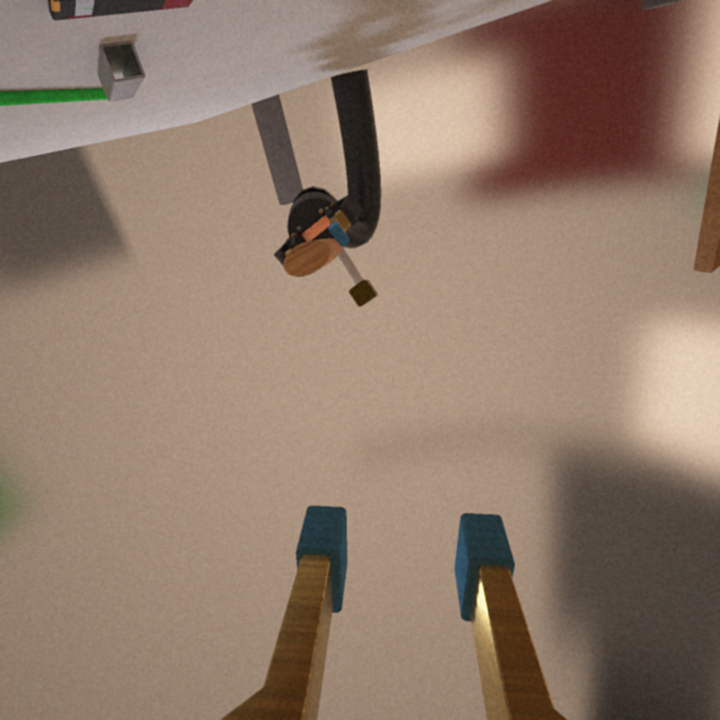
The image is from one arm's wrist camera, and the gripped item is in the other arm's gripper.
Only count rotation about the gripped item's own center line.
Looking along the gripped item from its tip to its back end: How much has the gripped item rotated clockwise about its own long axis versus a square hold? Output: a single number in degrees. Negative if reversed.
9
